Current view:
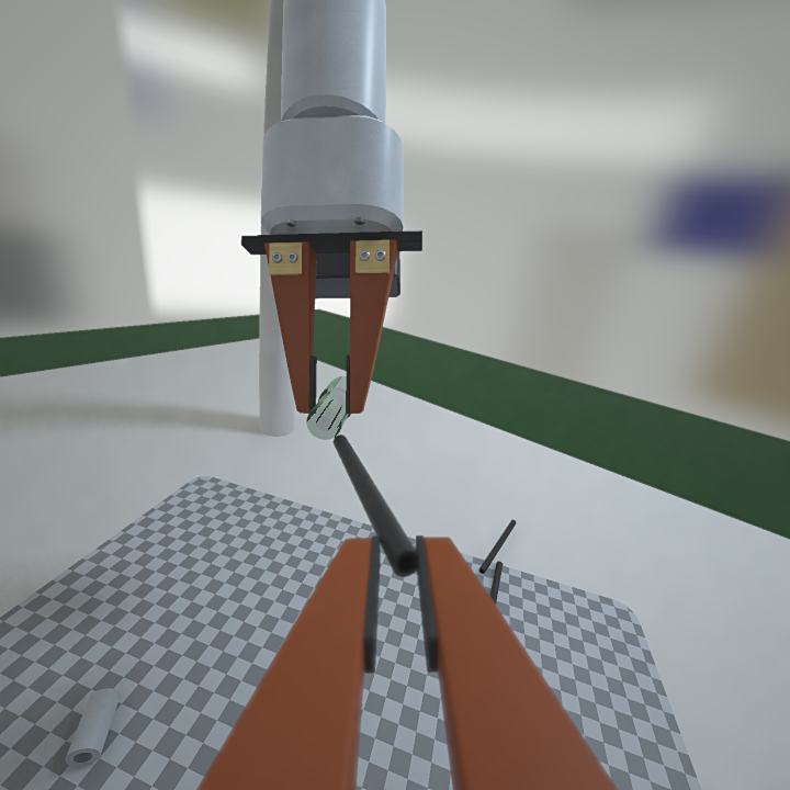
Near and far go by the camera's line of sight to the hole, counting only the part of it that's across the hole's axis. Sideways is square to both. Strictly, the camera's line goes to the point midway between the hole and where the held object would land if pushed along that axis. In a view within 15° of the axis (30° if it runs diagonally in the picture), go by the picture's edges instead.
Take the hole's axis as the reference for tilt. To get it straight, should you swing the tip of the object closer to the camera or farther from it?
closer
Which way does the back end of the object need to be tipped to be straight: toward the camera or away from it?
The back end needs to be tipped away from the camera.
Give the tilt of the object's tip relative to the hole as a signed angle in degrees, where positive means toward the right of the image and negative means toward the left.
-14°
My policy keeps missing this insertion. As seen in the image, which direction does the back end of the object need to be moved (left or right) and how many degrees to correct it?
Left, 14 degrees
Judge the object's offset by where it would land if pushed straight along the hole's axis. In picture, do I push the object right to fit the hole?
No
